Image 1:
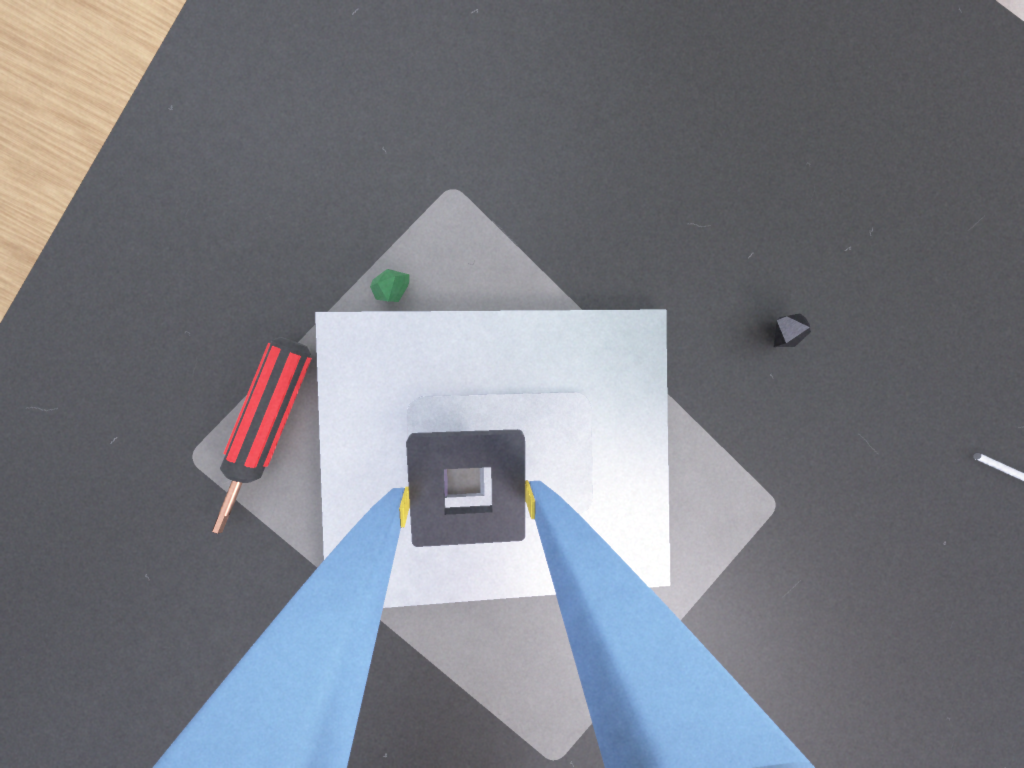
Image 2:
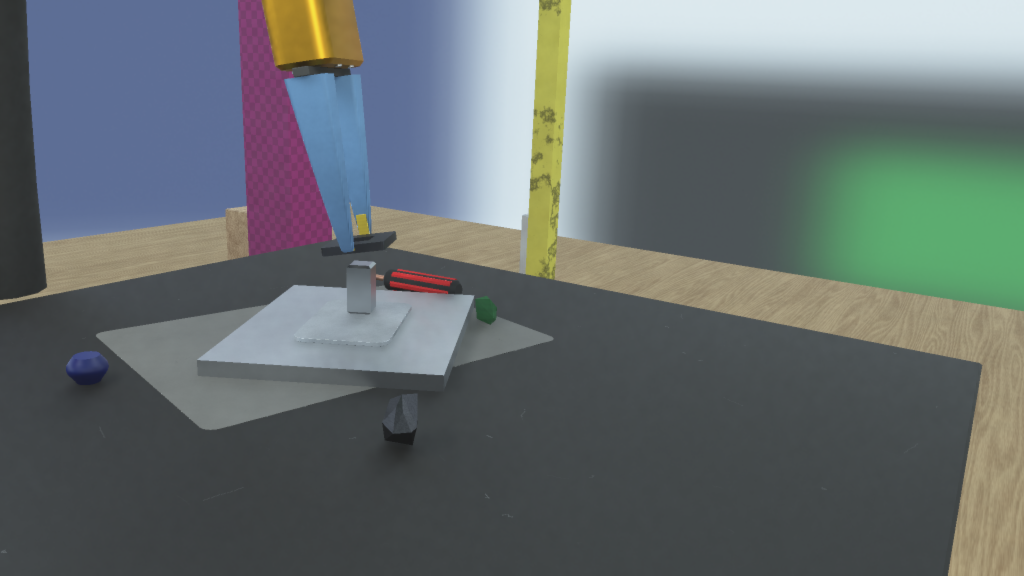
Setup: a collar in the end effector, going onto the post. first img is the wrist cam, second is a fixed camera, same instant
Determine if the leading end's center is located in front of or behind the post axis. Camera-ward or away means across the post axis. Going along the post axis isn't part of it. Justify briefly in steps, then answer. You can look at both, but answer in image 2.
Image 2: leading end at [360, 247], post at [361, 263]
Image 1: leading end at [468, 484], post at [463, 477]
Let g be the gap along the axis, d the offset away from image 2's camera, and s the offset to the right in image 2
s ≈ -0.5 mm
In image 2 it looks 11.8 mm out along the axis: 0.97 g + 0.23 d = 11.8
In image 1 it looks 1.8 mm across the axis (right is positive): -0.96 d - 0.27 s = 1.8
Solving: g = 12.6 mm, d = -1.7 mm
Final answer: in front
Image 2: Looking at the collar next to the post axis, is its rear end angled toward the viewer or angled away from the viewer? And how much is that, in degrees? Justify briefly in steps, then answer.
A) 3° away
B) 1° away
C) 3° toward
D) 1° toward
If it were straight, the collar would be seen about 78° from end-on
It's seen about 81° from end-on
Its rear end leans 81 - 78 = 3° away from the viewer, so its leading end points toward the viewer
Final answer: A
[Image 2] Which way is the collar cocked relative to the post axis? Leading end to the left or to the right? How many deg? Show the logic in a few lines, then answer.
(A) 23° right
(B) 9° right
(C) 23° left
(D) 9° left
Leading end at [360, 247]
10 mm back along its center line: [358, 234]
If it were straight, that would be at [360, 234]
The difference has a component of 2.1 px to the left
At about 1.34 px/mm, that's 2.1 / 1.34 = 1.6 mm
Its rear end leans asin(1.6 / 10) = 9° that way, so its leading end points to the right
Final answer: B
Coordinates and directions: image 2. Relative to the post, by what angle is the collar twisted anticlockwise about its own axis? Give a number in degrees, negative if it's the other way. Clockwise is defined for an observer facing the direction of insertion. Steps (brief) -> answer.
Across its leading end, its midline runs from [330, 251] to [391, 244]
Matched to the post, that would run from [330, 251] to [391, 244]
So it's rolled about 0°
Final answer: 0
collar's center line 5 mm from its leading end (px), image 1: [467, 489]
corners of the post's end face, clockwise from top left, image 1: [446, 462], [479, 460], [480, 493], [447, 494]
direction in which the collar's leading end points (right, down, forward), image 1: [-0.09, -0.19, 0.98]
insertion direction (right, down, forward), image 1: [-0.11, -0.02, 0.99]
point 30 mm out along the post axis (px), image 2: [361, 224]
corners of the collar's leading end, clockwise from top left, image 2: [321, 257], [338, 245], [397, 239], [384, 250]
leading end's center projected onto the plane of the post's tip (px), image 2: [360, 263]
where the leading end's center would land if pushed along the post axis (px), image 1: [467, 477]
